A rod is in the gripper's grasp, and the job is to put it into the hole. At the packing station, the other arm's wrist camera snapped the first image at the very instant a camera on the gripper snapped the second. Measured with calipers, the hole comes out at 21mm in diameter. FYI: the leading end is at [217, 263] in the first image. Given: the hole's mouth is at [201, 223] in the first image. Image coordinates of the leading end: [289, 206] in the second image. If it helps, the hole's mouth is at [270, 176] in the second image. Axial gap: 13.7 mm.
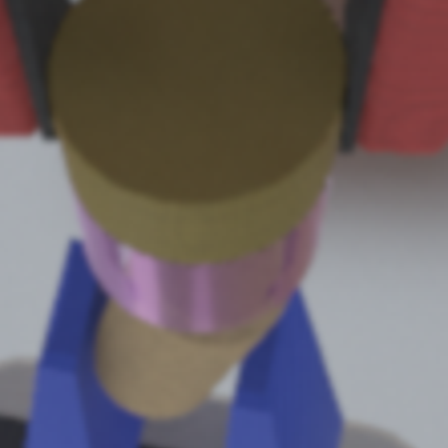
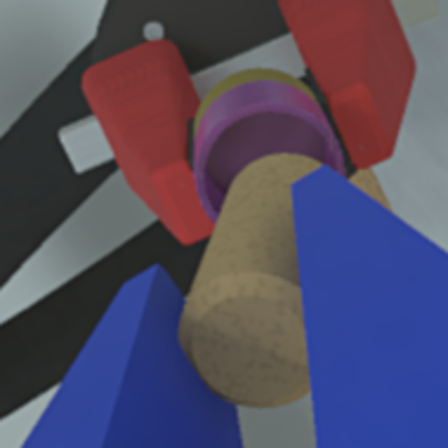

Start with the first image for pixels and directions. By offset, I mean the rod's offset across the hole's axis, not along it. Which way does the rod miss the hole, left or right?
right
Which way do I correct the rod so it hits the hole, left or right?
left
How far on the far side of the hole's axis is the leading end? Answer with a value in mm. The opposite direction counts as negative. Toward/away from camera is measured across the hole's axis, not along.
1
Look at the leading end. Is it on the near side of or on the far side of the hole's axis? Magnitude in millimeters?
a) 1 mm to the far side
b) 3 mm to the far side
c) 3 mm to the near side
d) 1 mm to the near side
a
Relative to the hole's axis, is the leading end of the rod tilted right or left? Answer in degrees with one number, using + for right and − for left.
12
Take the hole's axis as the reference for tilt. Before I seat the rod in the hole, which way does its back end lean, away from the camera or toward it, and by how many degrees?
Away from the camera, by 3 degrees.
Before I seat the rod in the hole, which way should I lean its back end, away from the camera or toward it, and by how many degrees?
Toward the camera, by 3 degrees.
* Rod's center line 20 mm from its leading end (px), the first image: [183, 315]
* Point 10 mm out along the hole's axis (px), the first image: [202, 262]
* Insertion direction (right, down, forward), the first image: [-0.08, -0.30, -0.95]
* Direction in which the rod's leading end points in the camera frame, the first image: [0.14, -0.24, -0.96]
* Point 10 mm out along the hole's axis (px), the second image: [274, 194]
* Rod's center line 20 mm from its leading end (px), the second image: [273, 268]
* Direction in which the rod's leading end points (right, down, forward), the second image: [0.16, -0.36, 0.92]
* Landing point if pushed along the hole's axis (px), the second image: [282, 181]
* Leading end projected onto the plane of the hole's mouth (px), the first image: [216, 210]
